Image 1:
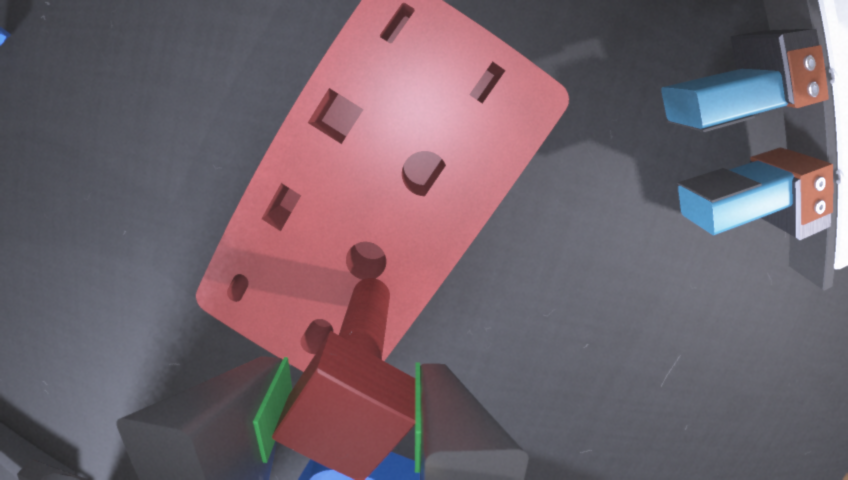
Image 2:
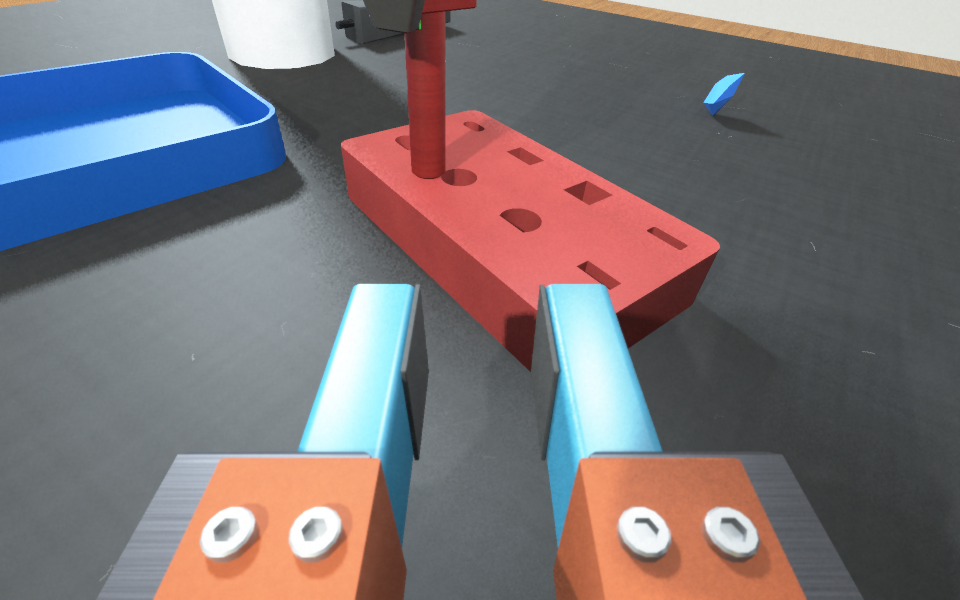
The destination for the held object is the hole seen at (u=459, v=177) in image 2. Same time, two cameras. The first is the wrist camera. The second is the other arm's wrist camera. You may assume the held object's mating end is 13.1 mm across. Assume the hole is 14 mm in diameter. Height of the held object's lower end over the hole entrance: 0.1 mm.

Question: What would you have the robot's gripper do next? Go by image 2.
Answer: Shift the held object 11.9 mm right and 3.2 mm to the near side. Then push it straight in.
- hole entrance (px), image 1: [366, 261]
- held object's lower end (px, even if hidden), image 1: [371, 294]
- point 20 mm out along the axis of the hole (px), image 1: [359, 283]
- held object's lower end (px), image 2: [428, 172]
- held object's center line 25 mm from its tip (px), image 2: [426, 107]
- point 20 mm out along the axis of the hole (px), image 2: [460, 126]
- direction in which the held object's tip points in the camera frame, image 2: [-0.05, 0.74, 0.68]
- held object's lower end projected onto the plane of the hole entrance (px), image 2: [428, 172]
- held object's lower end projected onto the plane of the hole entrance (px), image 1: [371, 294]
